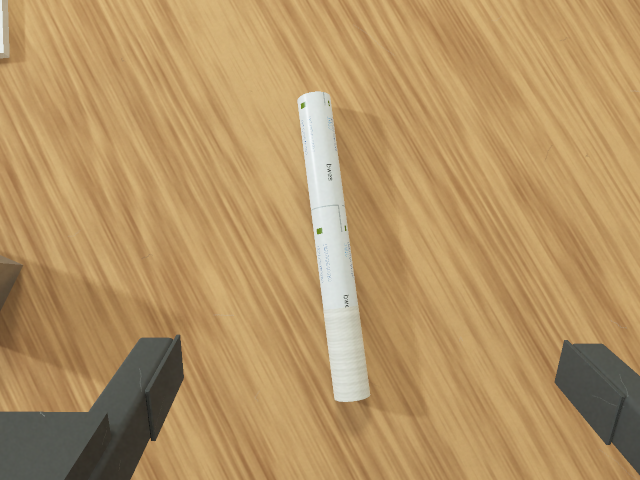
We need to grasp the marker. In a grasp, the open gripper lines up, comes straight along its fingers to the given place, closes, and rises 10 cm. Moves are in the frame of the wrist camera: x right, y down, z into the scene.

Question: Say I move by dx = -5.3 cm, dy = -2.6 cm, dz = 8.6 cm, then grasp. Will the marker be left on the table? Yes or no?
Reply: Yes

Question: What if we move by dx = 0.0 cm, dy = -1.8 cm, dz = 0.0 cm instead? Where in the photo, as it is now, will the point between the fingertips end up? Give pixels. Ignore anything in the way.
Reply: [372, 287]

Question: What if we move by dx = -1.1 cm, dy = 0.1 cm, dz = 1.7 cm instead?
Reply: [327, 345]
